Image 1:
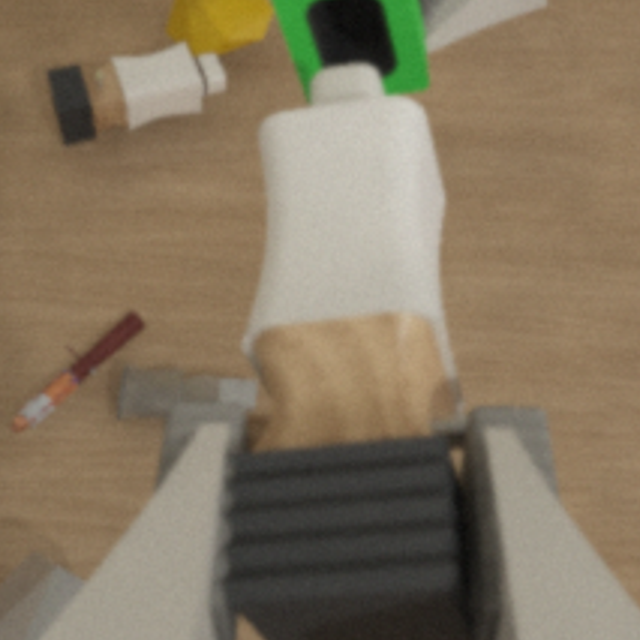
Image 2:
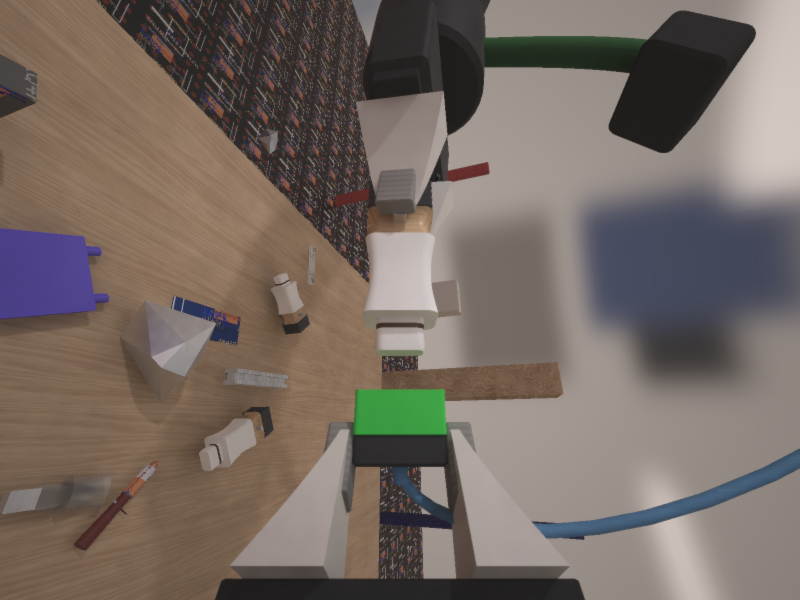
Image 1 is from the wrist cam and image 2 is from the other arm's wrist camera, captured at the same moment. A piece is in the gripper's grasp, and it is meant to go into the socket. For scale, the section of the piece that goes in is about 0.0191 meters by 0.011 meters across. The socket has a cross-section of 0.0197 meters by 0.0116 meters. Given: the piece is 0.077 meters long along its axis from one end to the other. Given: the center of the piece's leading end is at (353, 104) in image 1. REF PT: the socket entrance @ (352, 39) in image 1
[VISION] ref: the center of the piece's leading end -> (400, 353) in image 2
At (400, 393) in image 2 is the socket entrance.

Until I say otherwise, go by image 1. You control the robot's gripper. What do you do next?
It's lined up and straight, so push it straight in.
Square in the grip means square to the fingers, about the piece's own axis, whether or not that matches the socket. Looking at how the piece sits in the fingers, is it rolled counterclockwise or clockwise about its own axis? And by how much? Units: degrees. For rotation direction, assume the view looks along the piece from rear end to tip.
12 deg counterclockwise
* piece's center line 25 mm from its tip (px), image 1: (355, 231)
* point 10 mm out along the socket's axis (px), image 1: (353, 81)
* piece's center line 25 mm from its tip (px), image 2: (400, 295)
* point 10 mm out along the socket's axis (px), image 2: (400, 366)
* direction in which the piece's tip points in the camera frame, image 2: [0.00, 0.92, -0.39]
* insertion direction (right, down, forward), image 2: [0.00, 0.92, -0.38]
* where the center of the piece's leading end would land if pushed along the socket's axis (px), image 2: (400, 393)
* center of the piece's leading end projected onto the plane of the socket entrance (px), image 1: (352, 39)
